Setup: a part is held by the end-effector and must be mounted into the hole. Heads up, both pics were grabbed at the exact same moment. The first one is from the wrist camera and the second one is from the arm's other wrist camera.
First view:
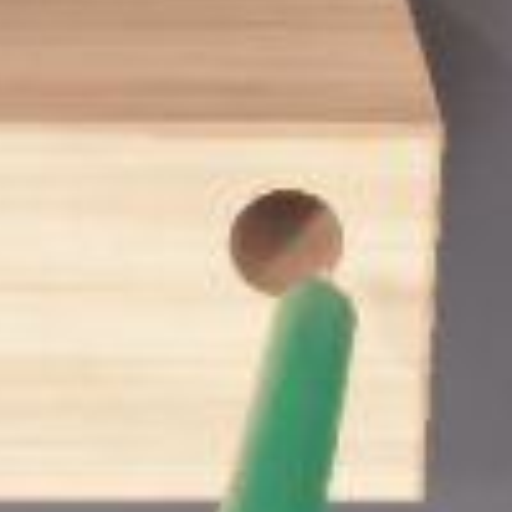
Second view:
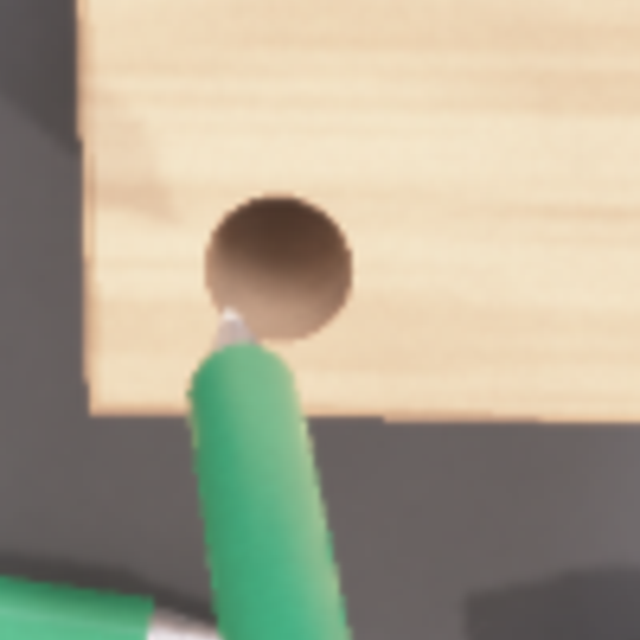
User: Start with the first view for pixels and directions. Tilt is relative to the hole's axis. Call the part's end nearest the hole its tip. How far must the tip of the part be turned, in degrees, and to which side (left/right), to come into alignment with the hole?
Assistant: 6 degrees, left
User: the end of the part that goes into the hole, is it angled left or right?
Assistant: right
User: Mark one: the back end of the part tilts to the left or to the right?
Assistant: left
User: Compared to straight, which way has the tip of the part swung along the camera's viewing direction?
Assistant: Away from the camera
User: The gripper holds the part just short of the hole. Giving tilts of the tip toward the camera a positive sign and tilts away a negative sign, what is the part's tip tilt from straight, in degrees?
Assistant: -6°
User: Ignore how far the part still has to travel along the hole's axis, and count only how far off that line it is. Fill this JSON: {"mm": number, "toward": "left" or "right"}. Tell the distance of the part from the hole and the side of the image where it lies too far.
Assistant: {"mm": 3.2, "toward": "right"}
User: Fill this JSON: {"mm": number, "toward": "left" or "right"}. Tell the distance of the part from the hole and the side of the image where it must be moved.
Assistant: {"mm": 3.2, "toward": "left"}
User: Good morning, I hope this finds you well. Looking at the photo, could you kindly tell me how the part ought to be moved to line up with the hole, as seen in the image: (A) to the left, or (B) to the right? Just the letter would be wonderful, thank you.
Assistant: A
